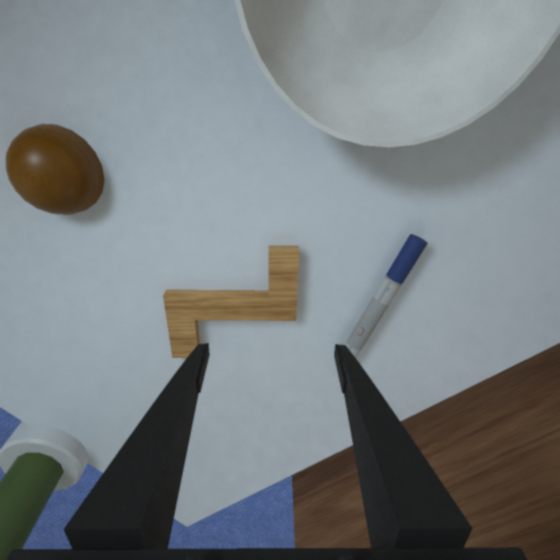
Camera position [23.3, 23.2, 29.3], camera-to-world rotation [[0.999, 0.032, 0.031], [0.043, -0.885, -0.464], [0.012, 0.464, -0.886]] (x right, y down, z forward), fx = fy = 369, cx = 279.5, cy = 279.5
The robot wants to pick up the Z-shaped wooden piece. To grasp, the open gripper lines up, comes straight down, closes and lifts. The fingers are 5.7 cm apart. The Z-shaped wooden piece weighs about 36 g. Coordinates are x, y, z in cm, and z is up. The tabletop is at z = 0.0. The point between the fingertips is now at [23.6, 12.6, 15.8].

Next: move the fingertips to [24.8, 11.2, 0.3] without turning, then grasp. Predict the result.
It's held firmly, and lifts cleanly.

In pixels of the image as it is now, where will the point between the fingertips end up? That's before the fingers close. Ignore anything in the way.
[287, 247]

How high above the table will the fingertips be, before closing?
0.3 cm

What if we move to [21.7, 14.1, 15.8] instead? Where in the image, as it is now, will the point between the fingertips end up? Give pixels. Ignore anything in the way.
[230, 320]

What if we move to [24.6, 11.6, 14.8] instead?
[292, 352]

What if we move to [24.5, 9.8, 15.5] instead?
[288, 390]

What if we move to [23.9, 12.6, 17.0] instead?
[279, 366]

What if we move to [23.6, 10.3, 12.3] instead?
[271, 342]

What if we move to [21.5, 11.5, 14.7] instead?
[229, 351]

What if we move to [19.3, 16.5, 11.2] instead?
[192, 228]

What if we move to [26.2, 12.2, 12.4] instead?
[320, 315]
